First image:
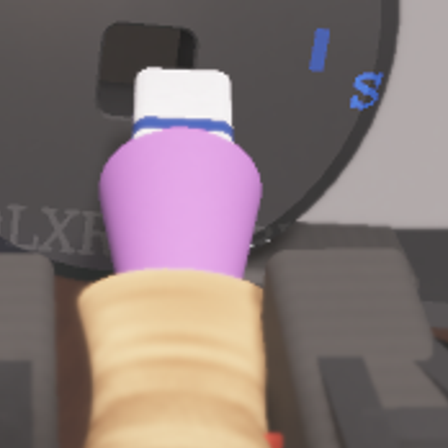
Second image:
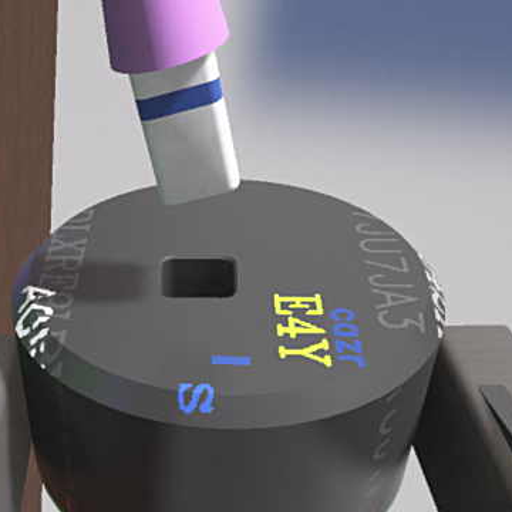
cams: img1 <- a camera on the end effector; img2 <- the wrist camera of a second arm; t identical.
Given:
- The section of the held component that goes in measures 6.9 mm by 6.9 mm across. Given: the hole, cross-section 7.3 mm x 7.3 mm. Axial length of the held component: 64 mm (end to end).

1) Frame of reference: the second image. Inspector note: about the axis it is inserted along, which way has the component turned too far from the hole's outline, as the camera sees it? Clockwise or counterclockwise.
counterclockwise
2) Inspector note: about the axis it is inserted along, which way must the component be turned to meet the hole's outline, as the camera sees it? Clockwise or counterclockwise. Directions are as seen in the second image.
clockwise
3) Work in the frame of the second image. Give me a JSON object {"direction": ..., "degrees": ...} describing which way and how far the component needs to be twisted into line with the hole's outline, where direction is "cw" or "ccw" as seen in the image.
{"direction": "cw", "degrees": 4}
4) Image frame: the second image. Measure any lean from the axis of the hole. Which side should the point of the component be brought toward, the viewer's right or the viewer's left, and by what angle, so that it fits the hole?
The viewer's left, 13°
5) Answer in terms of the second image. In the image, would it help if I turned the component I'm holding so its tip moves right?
No
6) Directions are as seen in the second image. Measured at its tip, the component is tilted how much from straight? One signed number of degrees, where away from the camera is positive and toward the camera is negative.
-4°
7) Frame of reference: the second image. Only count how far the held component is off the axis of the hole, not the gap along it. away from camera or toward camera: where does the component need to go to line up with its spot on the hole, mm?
away from camera, 1.8 mm
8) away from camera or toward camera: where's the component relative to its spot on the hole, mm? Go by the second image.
toward camera, 1.8 mm
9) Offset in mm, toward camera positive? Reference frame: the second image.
1.8 mm
